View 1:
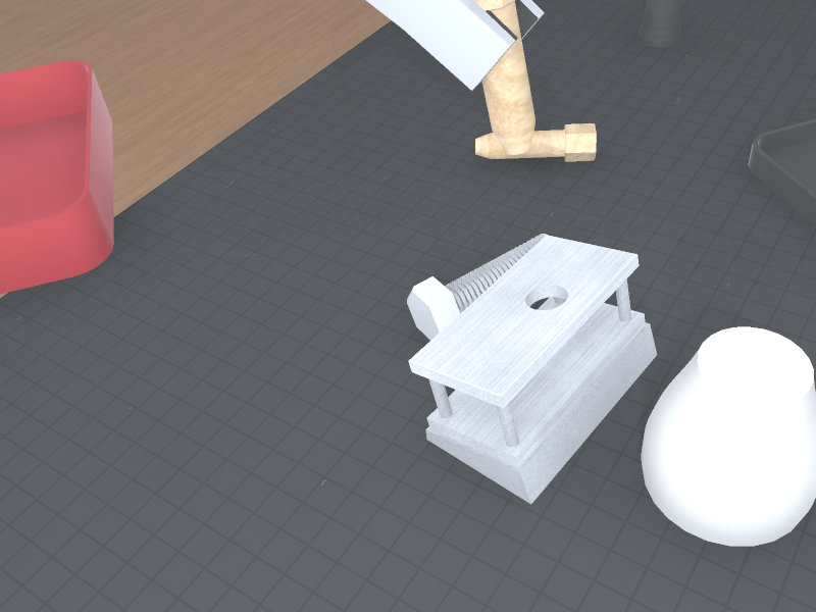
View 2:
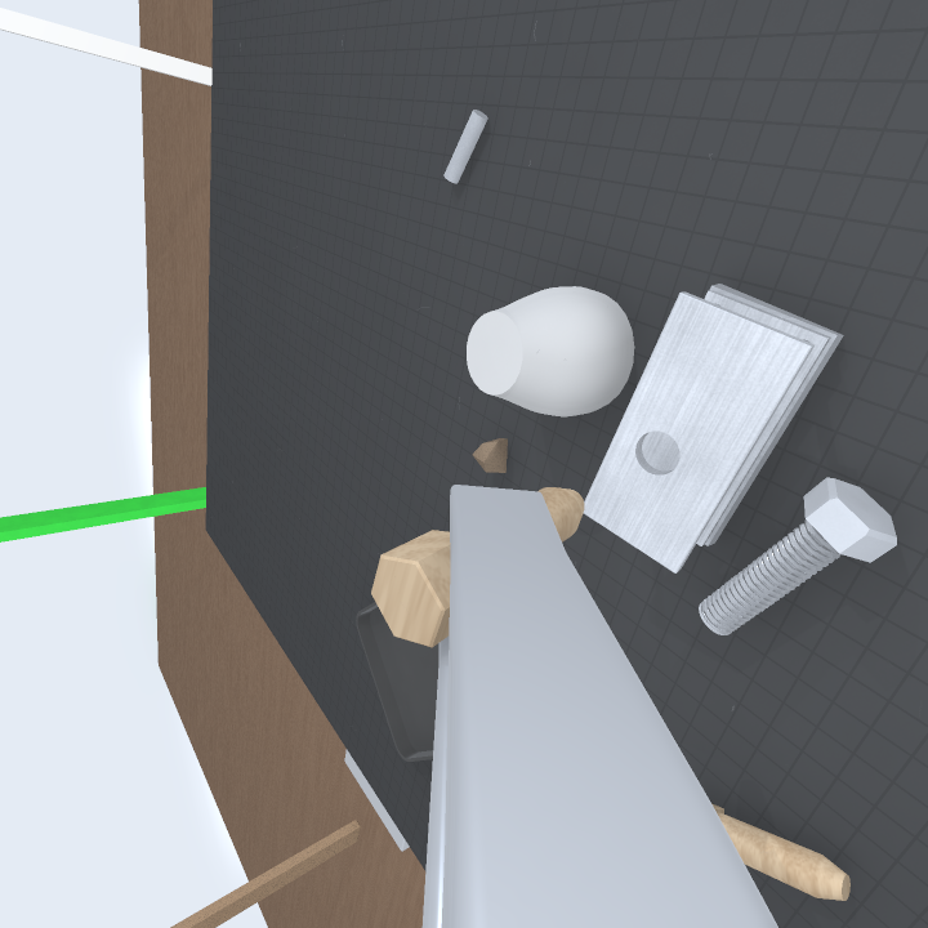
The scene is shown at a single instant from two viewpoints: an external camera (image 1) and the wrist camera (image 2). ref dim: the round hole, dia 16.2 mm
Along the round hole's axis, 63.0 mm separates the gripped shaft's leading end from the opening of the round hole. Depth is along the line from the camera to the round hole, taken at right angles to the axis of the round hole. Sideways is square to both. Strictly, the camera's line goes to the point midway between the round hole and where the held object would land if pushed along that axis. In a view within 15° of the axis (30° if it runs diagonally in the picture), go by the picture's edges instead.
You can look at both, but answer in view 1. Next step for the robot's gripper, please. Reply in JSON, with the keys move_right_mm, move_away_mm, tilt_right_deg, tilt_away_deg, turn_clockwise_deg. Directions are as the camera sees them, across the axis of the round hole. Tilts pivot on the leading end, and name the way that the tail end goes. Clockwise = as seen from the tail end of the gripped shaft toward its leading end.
{"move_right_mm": 0.0, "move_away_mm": 0.0, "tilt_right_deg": 0, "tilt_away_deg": 0, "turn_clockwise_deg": 0}

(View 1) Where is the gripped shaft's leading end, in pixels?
(518, 148)

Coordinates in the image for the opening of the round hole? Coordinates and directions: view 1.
(546, 297)

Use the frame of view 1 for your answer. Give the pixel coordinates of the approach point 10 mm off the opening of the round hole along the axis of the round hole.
(542, 276)

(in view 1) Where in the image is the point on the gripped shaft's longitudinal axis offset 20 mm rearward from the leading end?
(507, 93)

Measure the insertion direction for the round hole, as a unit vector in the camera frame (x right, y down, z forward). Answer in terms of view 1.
[0.25, 0.80, 0.55]

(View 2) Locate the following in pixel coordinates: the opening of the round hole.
(657, 453)

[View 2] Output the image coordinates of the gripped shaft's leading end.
(570, 503)

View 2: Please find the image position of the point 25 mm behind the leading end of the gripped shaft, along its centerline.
(521, 533)

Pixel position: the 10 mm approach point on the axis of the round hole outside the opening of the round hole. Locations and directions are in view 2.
(646, 459)

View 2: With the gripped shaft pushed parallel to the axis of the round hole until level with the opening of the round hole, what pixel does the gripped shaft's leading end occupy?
(657, 453)

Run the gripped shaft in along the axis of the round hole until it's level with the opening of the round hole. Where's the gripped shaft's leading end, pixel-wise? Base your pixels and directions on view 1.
(546, 297)
